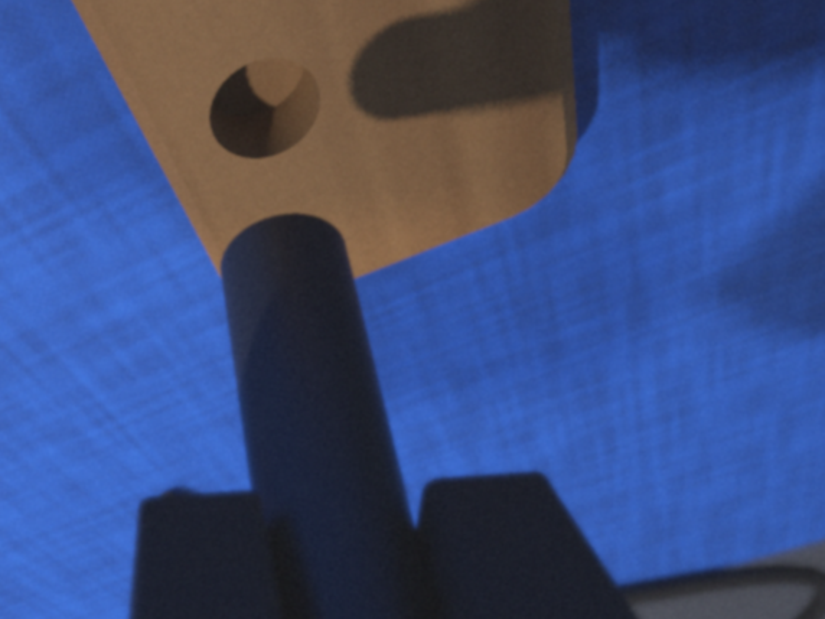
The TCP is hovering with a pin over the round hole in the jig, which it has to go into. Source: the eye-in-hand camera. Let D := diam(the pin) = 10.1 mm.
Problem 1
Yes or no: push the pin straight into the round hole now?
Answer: No. Swing the pin's tail end 3 degrees right, pivoting on its tip. Shift the pin 2 mm right and 2 mm to the far side. Then push it straight in.
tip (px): (283, 262)
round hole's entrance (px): (264, 110)
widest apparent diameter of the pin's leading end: 128 px
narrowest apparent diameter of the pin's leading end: 91 px
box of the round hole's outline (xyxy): [209, 58, 320, 158]
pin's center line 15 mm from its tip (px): (311, 412)
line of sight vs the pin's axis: 45 degrees
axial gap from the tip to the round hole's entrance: 22 mm
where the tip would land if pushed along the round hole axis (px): (237, 98)
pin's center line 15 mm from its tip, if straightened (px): (323, 408)
